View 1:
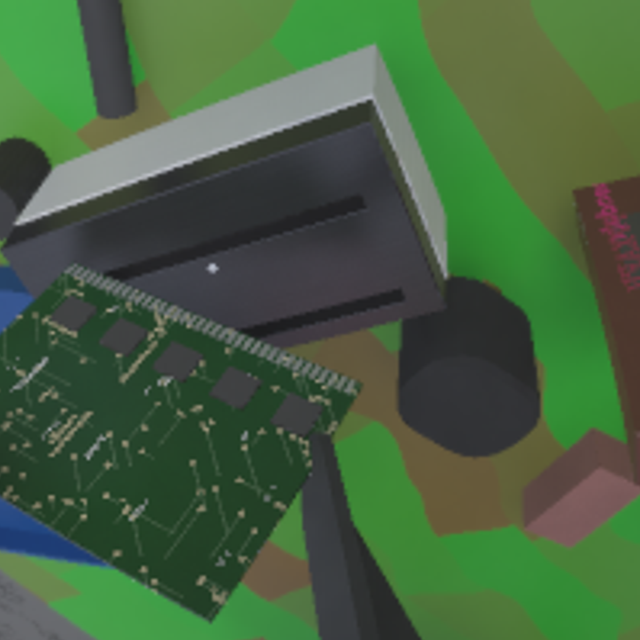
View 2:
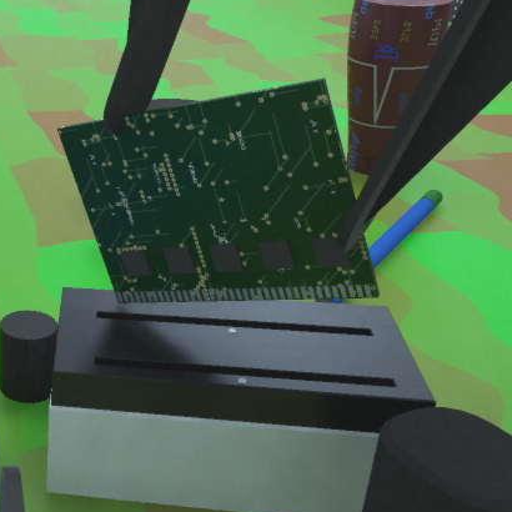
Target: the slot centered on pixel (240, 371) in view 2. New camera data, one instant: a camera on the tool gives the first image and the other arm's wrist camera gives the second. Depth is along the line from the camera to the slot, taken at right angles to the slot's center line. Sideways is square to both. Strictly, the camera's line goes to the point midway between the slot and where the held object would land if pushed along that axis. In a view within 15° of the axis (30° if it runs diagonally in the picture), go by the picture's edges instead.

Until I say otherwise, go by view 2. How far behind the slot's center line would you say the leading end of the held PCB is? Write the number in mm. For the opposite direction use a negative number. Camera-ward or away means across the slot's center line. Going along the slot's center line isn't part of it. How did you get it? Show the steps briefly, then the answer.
View 2: leading end at (236, 299), slot at (240, 371)
View 1: leading end at (206, 320), slot at (250, 333)
Let g be the gap along the axis, d the offset away from view 2's camera, and s the offset to the right in view 2
s ≈ -3.4 mm
In view 2 it looks 19.6 mm out along the axis: 0.85 g + 0.53 d = 19.6
In view 1 it looks -0.4 mm out along the axis: 0.67 g - 0.66 d - 0.33 s = -0.4
Solving: g = 13.2 mm, d = 15.7 mm
Final answer: +15.7
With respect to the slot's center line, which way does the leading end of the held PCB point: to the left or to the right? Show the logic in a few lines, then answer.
Leading end at (236, 299)
50 mm back along its center line: (186, 136)
If it were straight, that would be at (258, 129)
The difference has a component of 71.0 px to the left
At about 4.03 px/mm, that's 71.0 / 4.03 = 17.6 mm
Its back end leans asin(17.6 / 50) = 21° that way, so its leading end points to the right
Final answer: right
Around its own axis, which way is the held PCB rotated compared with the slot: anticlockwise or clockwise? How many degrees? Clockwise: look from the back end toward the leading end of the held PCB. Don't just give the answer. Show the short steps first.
Across its leading end, its midline runs from (124, 302) to (372, 296)
Matched to the slot, that would run from (111, 330) to (373, 265)
So it's rolled about 27° clockwise
Final answer: 27° clockwise
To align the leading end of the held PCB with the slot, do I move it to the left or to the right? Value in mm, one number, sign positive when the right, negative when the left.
+3.4
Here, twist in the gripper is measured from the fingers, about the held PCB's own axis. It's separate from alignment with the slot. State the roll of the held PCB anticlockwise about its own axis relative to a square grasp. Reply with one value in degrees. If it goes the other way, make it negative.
+7
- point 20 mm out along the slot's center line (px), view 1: (235, 391)
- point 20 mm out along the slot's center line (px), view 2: (249, 307)
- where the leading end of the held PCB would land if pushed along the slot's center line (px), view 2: (231, 340)
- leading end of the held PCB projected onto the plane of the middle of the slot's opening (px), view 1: (218, 283)
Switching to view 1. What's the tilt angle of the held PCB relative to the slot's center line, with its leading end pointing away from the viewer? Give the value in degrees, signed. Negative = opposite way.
-11
